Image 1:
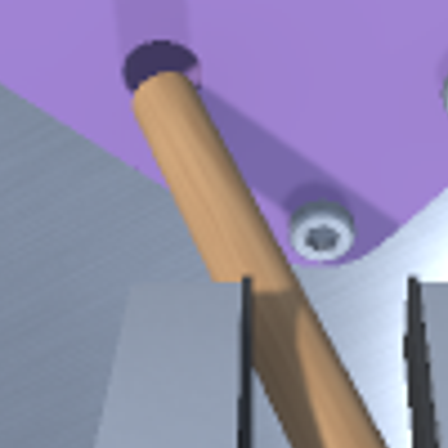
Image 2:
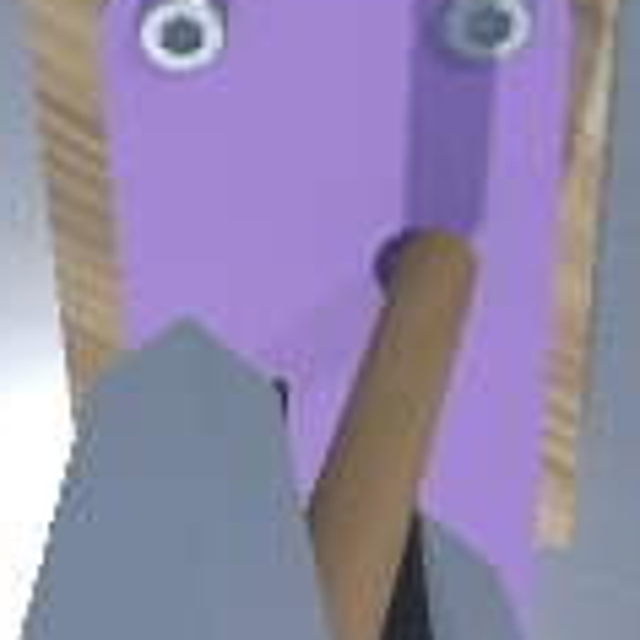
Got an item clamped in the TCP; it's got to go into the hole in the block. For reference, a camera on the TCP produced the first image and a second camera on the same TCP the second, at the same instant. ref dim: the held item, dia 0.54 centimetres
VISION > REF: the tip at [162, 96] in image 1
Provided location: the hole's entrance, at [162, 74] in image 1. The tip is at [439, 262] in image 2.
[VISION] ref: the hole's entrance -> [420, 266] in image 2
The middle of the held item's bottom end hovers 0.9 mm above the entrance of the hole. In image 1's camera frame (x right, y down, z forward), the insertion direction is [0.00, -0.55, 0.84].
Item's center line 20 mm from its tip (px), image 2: [397, 392]
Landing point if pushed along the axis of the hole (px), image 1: [163, 90]
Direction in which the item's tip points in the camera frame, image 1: [-0.34, -0.52, 0.79]
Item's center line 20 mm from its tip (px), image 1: [241, 254]
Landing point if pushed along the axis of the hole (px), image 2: [438, 254]
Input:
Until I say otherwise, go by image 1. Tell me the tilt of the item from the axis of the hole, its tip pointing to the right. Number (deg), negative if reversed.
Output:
-20
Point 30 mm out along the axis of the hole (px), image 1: [137, 341]
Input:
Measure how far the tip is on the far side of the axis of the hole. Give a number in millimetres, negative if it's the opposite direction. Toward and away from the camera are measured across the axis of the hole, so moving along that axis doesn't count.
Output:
1.6
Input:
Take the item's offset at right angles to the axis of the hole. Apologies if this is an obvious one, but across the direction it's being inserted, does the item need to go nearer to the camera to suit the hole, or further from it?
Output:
nearer
